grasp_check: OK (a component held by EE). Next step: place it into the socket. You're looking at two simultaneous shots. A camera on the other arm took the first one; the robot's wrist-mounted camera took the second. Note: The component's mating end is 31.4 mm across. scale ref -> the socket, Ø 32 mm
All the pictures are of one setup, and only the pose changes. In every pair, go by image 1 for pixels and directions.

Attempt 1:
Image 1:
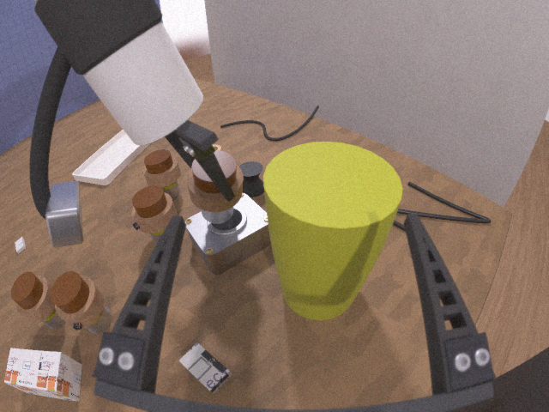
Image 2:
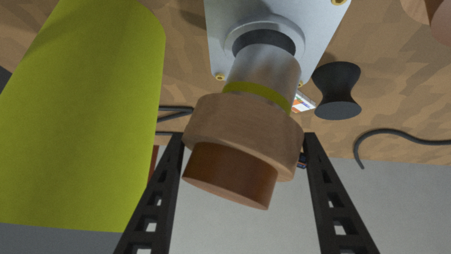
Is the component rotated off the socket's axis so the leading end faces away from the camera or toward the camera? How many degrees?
12 degrees away

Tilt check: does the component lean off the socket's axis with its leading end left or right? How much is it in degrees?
5 degrees left

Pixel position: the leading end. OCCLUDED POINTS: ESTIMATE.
(217, 210)

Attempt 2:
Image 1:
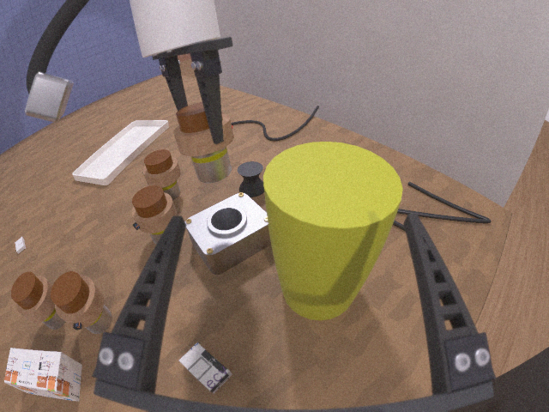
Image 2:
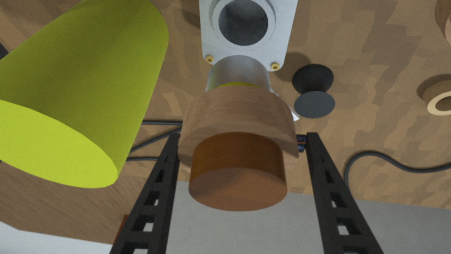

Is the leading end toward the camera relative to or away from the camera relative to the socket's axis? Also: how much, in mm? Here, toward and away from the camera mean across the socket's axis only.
3.5 mm away

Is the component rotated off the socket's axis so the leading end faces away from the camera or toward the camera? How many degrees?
7 degrees toward

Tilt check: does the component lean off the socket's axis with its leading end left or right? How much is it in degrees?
3 degrees right

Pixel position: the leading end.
(214, 173)
